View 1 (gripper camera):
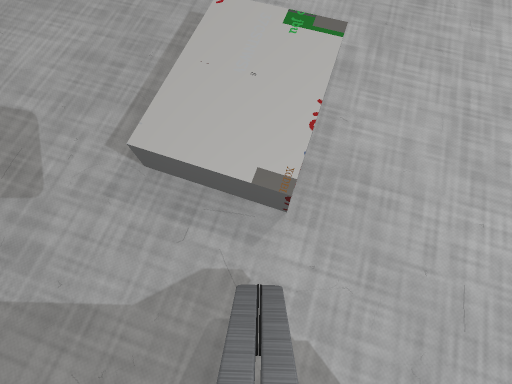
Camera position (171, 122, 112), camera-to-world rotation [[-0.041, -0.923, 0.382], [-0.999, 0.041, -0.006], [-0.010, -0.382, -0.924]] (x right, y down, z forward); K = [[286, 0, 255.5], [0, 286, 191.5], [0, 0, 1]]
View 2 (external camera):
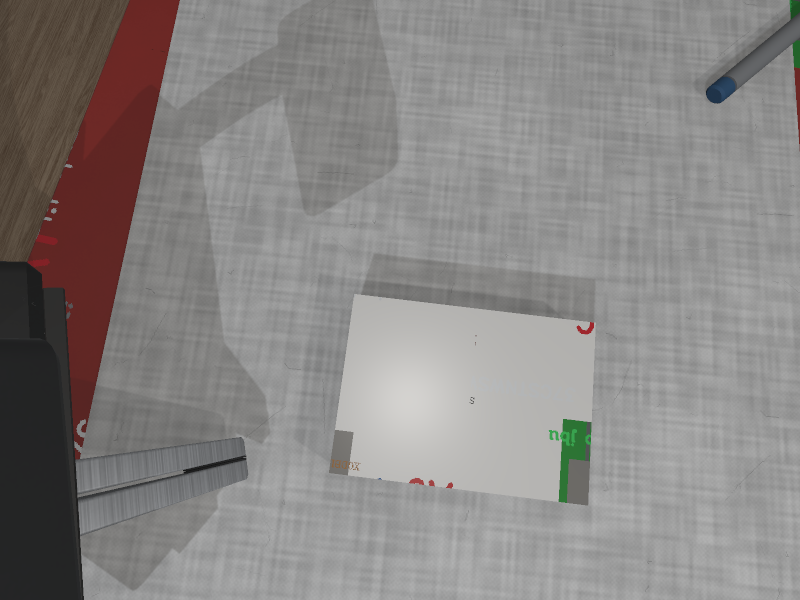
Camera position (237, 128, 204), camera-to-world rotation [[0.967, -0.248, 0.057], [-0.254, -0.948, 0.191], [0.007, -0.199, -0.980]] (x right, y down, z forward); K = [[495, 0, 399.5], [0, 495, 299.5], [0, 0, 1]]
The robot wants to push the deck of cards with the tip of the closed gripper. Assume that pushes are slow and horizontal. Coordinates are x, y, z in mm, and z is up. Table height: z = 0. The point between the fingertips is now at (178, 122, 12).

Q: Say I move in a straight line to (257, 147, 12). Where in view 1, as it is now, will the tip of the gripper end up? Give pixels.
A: (194, 100)

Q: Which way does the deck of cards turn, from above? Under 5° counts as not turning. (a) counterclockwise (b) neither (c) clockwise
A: c
